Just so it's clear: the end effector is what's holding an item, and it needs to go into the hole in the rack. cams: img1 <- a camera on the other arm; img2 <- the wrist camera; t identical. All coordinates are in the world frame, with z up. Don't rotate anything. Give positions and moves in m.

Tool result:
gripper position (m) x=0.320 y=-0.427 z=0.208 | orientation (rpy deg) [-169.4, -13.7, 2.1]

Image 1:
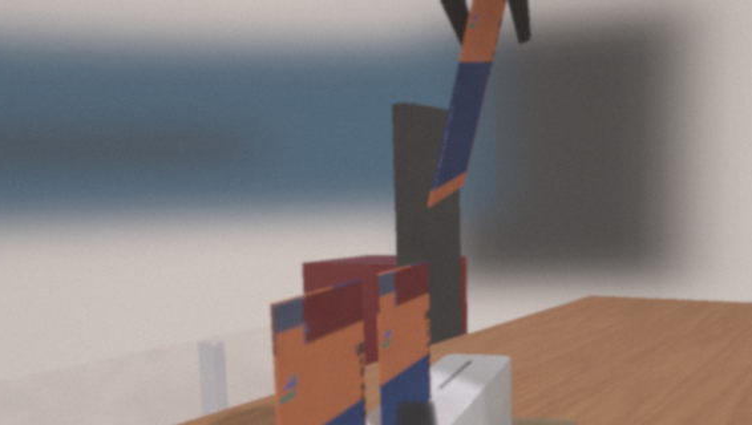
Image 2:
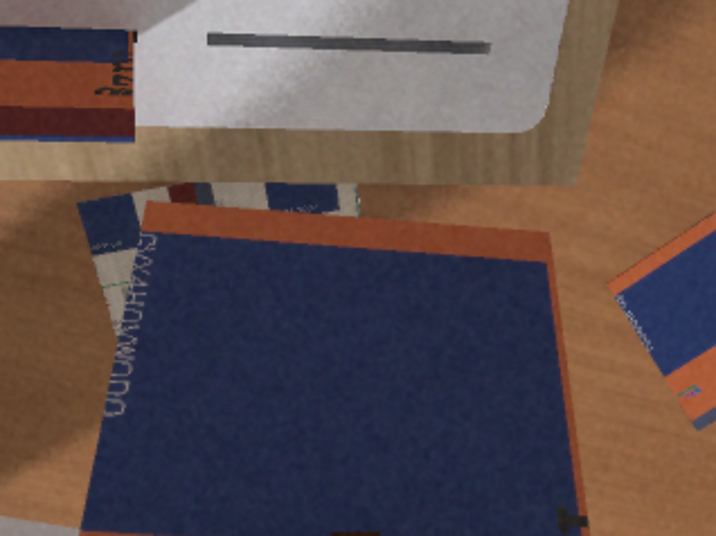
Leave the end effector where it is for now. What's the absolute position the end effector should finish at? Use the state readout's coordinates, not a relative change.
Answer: x=0.320 y=-0.427 z=0.208
